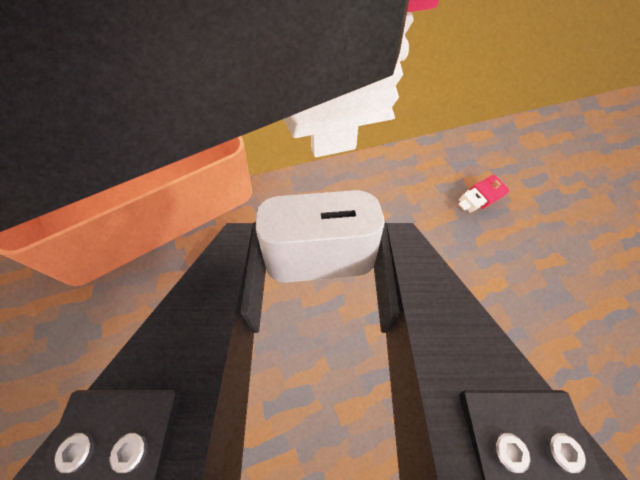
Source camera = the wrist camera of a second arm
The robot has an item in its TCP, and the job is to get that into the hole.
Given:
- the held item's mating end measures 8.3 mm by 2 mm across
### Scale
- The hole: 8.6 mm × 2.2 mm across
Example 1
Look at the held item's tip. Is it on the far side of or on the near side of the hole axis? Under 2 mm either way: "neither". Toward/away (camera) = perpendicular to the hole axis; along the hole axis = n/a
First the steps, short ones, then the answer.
Tip at (333, 150), hole at (338, 214)
Gap along the axis ≈ 19.0 mm
Pushed straight in, it lands at (331, 218)
Its miss has a component of 4.3 px to the near side
Scale that way ≈ 3.03 px/mm
Offset = 4.3 / 3.03 = 1.4 mm
Answer: neither

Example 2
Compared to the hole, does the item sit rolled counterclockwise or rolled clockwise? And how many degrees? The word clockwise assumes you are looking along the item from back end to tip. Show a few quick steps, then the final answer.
Across its tip, its midline runs from (313, 154) to (353, 146)
Matched to the hole, that would run from (313, 151) to (354, 148)
So it's rolled about 13° counterclockwise
Answer: 13° counterclockwise
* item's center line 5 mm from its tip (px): (334, 126)
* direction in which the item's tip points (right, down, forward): [0.01, 0.63, 0.78]
